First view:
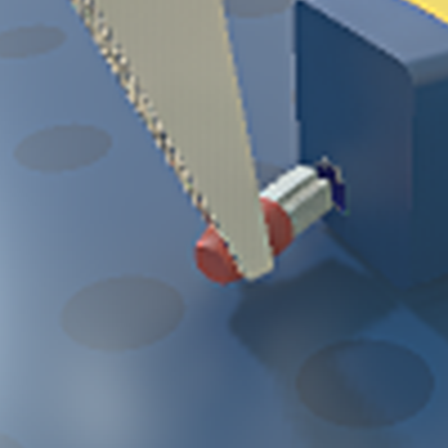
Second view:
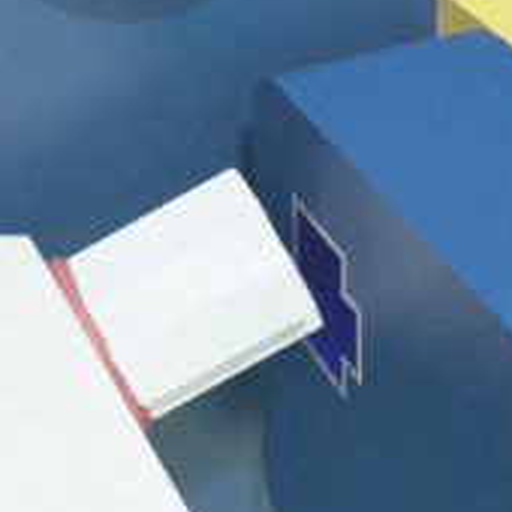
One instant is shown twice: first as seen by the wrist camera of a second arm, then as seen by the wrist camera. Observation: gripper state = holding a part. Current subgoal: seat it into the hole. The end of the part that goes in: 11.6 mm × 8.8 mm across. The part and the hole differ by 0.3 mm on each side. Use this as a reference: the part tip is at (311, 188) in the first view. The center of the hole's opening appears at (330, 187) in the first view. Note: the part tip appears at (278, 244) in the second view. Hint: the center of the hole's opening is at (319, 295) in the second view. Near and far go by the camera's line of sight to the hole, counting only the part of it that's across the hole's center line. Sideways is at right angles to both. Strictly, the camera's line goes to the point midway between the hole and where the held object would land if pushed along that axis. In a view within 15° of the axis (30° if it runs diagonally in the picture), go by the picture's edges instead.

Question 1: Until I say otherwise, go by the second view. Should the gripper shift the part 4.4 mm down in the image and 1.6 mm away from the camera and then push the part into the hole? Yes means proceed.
No. Swing the part's tail end 13° up in the image and 18° towards the camera, pivoting on its tip. Twist it 6° clockwise, as seen from its tail end. Then make that move, and slide it straight in.
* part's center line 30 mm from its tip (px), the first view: (225, 254)
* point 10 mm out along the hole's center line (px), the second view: (199, 329)
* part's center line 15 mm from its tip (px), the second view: (107, 339)
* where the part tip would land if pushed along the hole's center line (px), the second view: (308, 236)
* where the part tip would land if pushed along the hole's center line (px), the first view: (321, 185)
